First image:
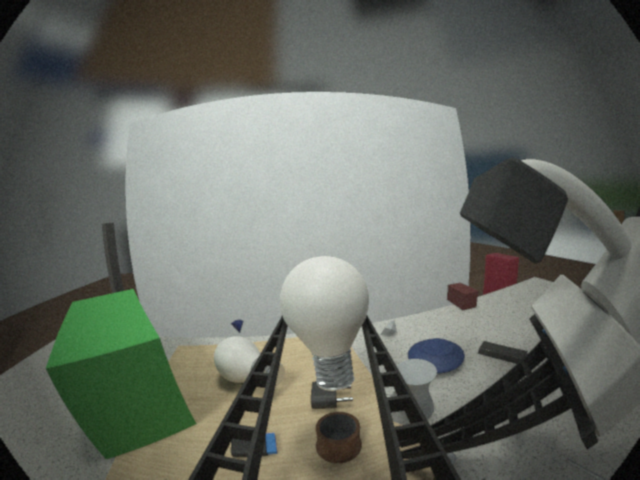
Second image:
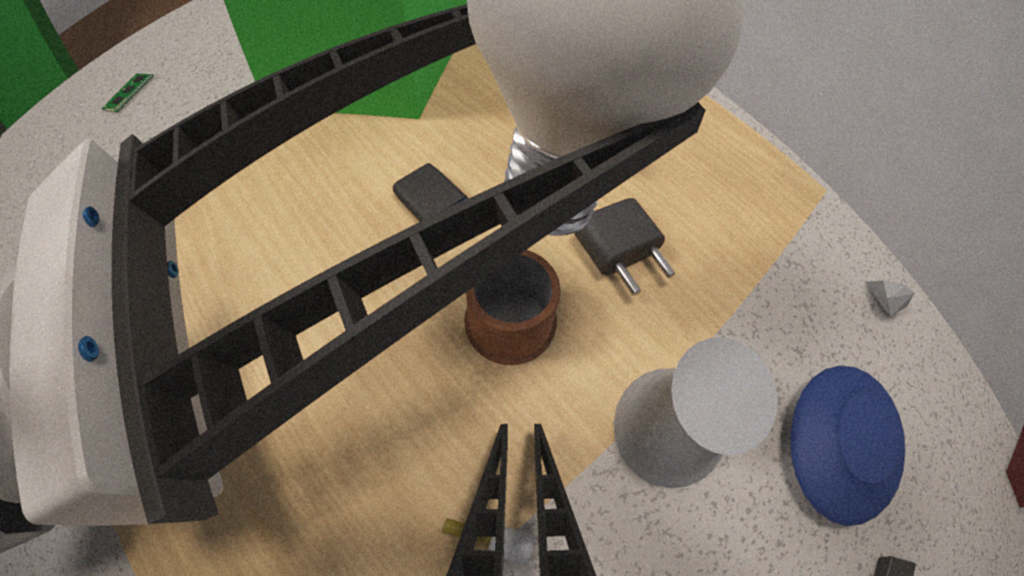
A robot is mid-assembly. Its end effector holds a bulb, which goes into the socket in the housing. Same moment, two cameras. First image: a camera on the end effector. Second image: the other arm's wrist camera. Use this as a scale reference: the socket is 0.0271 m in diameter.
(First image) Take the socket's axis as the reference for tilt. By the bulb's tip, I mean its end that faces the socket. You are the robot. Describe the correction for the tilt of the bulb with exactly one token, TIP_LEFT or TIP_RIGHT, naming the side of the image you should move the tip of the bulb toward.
TIP_LEFT
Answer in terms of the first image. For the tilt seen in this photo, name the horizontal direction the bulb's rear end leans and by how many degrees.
Left, 4°
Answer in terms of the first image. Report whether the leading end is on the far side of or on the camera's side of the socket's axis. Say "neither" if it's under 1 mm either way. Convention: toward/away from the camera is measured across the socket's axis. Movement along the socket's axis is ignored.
far side
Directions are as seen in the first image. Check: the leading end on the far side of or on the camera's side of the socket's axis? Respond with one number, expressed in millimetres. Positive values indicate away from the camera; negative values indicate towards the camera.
+8.6
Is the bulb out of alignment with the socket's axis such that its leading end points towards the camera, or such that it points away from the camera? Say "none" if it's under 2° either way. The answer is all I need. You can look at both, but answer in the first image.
towards
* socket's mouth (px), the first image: (337, 426)
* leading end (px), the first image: (335, 381)
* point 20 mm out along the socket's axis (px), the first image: (336, 409)
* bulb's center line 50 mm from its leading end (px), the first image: (326, 313)
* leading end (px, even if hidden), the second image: (546, 204)
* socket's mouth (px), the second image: (513, 286)
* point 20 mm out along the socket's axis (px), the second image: (515, 255)
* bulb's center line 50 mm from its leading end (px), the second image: (595, 36)
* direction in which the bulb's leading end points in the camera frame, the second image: [-0.16, 0.59, 0.80]
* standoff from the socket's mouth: 40.7 mm
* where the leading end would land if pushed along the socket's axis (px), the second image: (535, 277)
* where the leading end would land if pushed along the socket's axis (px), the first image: (337, 418)
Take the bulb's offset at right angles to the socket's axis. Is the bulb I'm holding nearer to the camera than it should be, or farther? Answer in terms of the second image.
It's farther than it should be.
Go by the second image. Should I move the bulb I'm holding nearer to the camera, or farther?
I should move it nearer.
